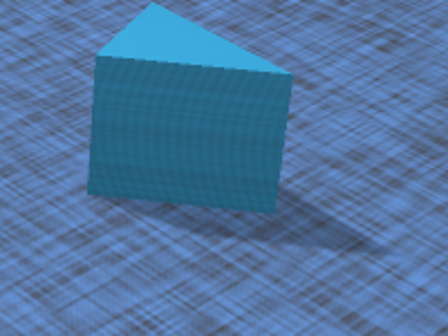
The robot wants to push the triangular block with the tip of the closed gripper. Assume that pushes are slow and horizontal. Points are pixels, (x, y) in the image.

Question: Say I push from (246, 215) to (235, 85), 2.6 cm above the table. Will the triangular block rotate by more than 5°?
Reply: Yes
